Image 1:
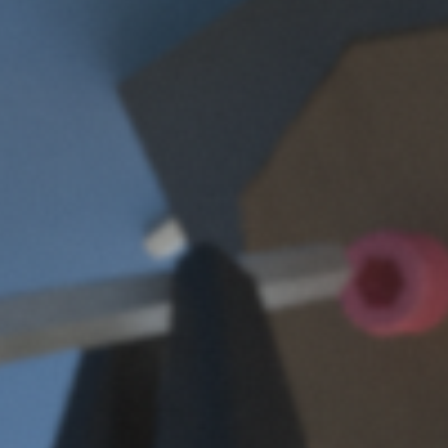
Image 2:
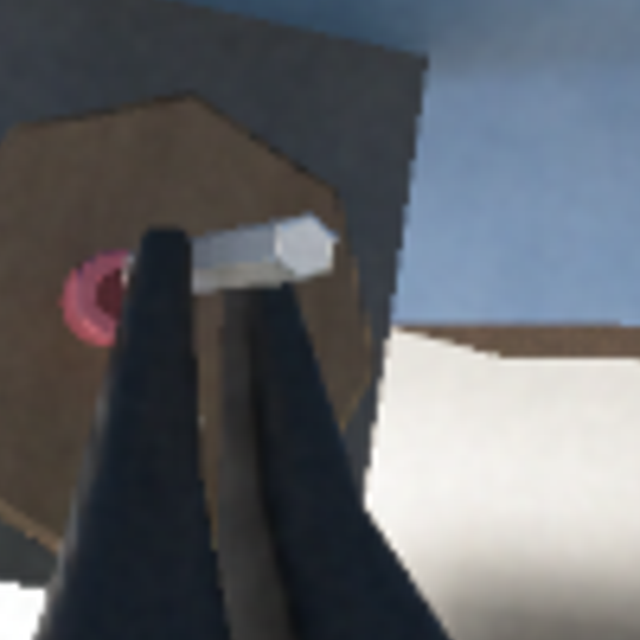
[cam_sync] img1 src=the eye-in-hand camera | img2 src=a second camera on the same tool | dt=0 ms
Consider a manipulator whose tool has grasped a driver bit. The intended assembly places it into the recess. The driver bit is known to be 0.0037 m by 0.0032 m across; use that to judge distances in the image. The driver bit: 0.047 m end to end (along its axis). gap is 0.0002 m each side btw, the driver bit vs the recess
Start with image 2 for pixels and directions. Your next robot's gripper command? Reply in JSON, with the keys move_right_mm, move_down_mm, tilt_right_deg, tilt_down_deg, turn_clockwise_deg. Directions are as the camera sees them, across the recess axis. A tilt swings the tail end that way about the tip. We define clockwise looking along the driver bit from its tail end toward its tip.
{"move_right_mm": -0.4, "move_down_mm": 1.0, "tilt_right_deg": 0, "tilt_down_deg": -4, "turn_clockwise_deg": 0}
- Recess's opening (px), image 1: (379, 282)
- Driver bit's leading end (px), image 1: (328, 268)
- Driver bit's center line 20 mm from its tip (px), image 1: (190, 294)
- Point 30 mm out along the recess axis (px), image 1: (162, 291)
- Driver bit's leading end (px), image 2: (144, 271)
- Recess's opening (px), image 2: (118, 294)
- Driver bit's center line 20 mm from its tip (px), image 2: (200, 263)
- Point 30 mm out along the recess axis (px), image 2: (205, 251)
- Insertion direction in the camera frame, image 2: [-0.33, 0.27, 0.91]
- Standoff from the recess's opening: 8 mm
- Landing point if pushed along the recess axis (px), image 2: (124, 281)
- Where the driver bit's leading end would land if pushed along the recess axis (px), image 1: (376, 267)
